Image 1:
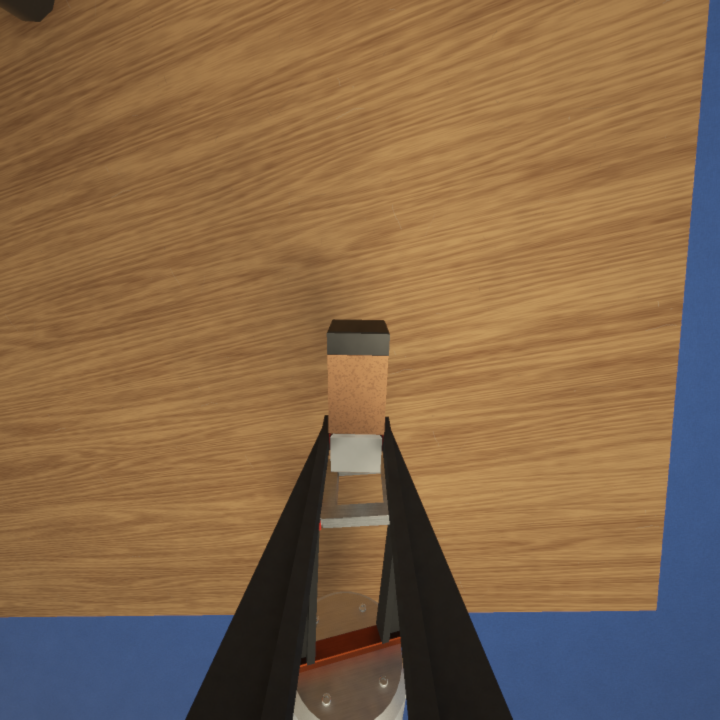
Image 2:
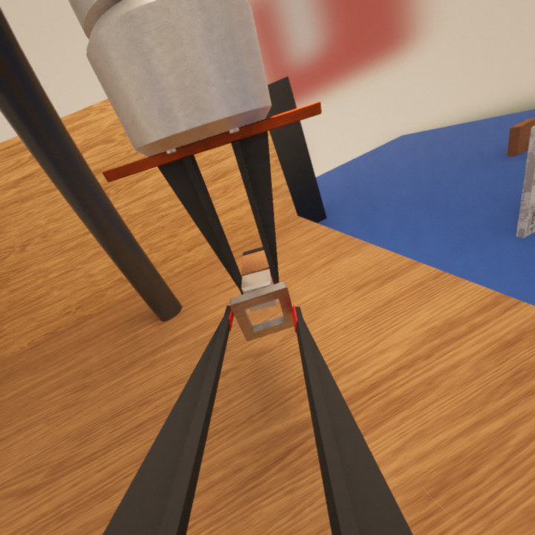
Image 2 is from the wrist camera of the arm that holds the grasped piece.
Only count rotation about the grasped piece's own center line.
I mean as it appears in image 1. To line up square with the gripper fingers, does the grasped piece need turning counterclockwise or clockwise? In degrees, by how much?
15° counterclockwise

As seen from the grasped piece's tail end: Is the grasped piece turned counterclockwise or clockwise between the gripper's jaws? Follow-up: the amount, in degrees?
15° counterclockwise

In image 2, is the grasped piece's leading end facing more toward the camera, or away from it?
away
